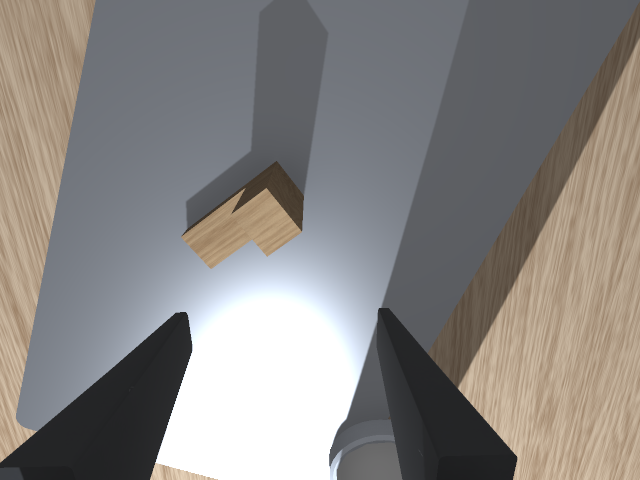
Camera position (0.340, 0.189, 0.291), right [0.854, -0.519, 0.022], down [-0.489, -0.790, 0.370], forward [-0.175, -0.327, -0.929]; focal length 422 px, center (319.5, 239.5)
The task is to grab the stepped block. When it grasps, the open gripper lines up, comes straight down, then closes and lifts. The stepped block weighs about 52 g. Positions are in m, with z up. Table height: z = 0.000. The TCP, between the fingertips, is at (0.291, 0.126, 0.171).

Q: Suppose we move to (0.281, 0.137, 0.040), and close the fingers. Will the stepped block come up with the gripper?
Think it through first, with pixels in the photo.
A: Open fingertips: (222, 202) and (323, 201)
Their height above the table: 0.040 m
Way in: clear.
The fingers overlap it by 0.033 m from their tips.
Width at the pads: 0.037 m
Once gripped, the pads press on it head-on.
Weight: about 52 g
Center of mass: (256, 212), 0.014 m horizontally from the middle of where it's gripped
The pads can hold that.
Answer: Yes

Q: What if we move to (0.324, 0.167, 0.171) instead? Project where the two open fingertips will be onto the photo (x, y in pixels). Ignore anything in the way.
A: (193, 174) and (409, 171)

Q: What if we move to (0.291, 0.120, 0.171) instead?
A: (200, 344) and (384, 340)
